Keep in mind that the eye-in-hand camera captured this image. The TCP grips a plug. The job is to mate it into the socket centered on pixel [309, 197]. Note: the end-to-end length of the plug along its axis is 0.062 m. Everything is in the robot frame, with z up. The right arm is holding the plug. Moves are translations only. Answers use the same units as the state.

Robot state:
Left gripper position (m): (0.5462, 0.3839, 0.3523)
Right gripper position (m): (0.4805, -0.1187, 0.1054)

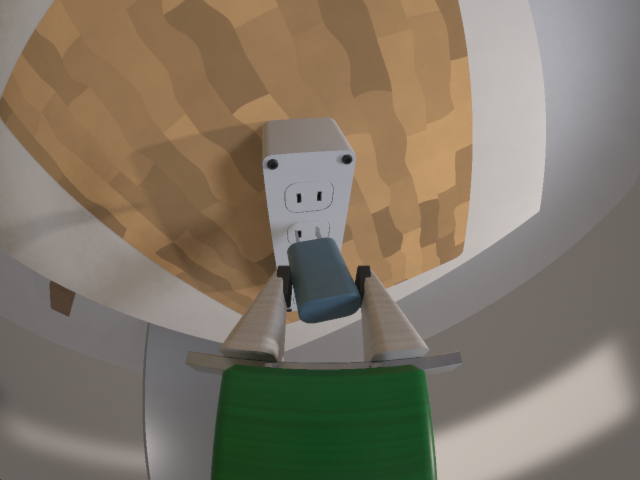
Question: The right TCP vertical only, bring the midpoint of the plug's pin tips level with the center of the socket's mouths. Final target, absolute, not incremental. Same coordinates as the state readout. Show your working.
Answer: Now at (0.4805, -0.1187, 0.1054)
Move by (0.0000, 0.0000, -0.0162)
x: 0.4805 + 0.0000 = 0.4805
y: -0.1187 + 0.0000 = -0.1187
z: 0.1054 - 0.0162 = 0.0892
Answer: (0.4805, -0.1187, 0.0892)
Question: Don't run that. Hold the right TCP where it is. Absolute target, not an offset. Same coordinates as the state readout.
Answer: (0.4805, -0.1187, 0.1054)
